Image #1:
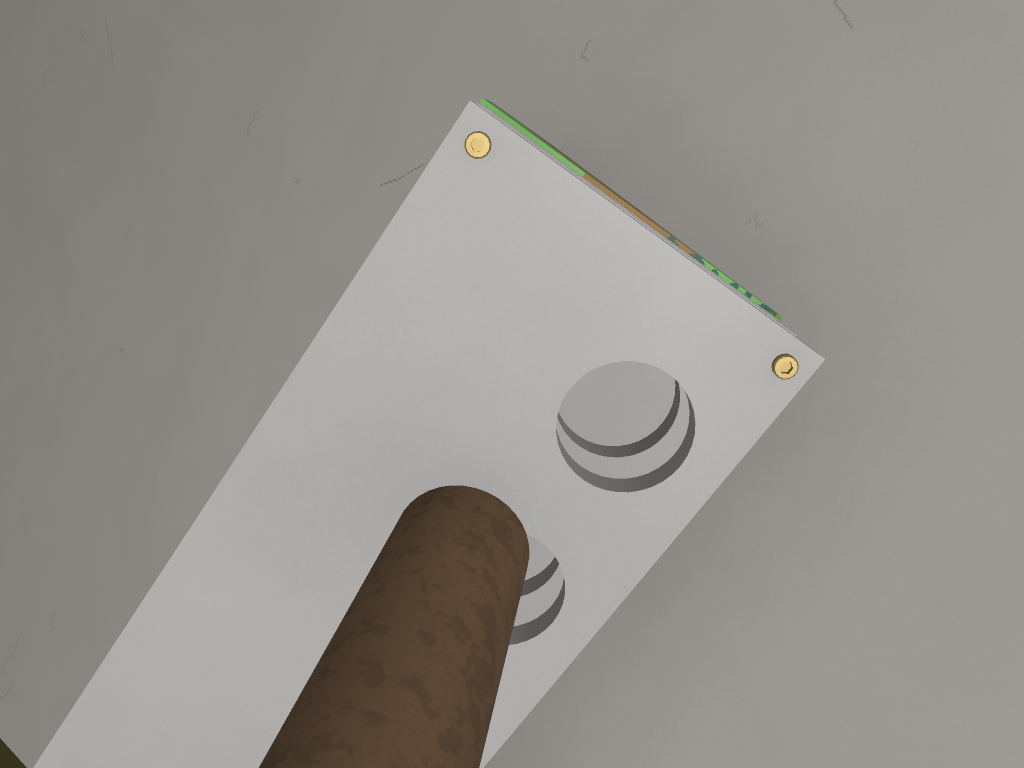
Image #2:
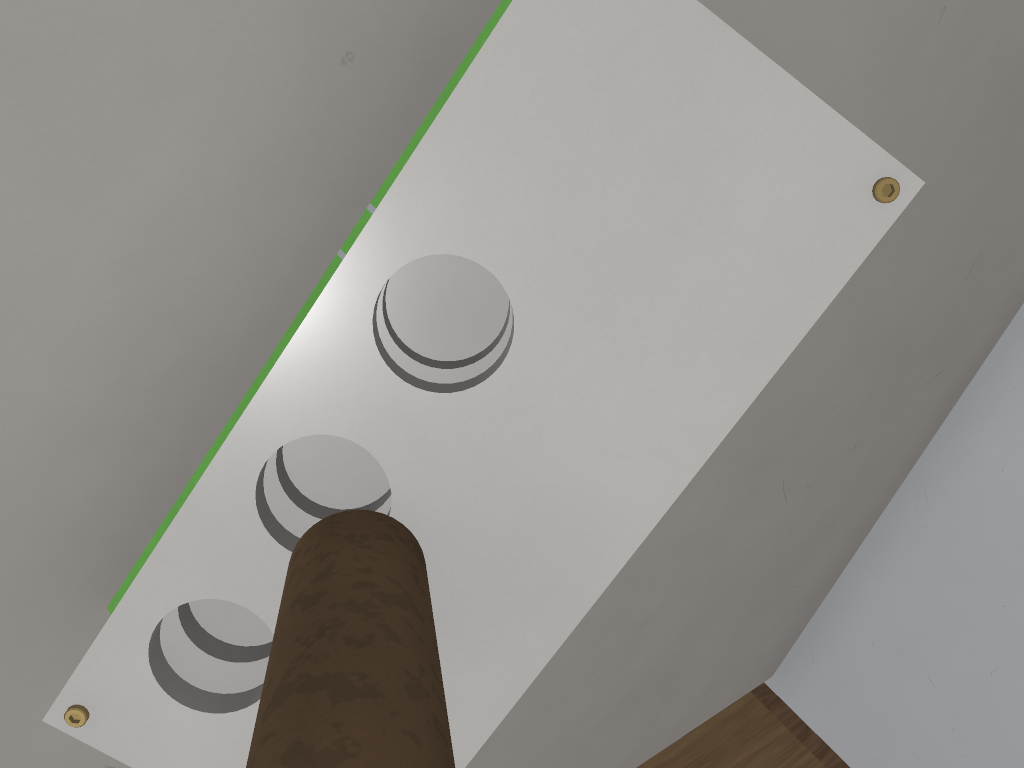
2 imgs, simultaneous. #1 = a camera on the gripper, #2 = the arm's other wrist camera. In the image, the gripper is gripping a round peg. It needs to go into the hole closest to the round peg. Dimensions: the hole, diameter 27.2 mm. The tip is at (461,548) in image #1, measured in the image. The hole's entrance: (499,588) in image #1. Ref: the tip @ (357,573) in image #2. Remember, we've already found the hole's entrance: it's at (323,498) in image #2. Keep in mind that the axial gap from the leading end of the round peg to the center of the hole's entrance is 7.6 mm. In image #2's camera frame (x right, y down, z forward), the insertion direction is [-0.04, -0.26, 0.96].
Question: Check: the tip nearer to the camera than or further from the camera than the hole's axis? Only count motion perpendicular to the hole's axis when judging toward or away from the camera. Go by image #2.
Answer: further
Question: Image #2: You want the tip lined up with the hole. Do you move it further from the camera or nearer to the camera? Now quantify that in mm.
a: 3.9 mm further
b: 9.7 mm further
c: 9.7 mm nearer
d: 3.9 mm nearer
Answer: c
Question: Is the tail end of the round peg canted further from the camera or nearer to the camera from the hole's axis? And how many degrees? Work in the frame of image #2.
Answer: nearer, 4 deg
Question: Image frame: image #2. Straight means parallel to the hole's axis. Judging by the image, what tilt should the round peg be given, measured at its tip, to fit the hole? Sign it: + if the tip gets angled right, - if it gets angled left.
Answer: 5°
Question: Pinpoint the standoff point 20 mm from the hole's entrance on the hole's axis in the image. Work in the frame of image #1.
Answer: (495,641)
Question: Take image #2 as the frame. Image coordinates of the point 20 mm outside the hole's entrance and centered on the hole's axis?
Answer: (305,541)
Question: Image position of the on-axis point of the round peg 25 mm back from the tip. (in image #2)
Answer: (355,636)
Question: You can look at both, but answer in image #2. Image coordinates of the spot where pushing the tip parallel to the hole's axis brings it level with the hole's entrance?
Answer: (362,556)
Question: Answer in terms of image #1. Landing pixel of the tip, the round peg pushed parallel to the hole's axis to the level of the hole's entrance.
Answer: (464,530)
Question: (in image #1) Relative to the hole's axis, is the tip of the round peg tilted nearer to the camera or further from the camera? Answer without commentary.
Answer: nearer
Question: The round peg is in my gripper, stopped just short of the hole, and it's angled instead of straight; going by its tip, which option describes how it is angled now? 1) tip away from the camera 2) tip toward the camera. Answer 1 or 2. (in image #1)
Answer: 2
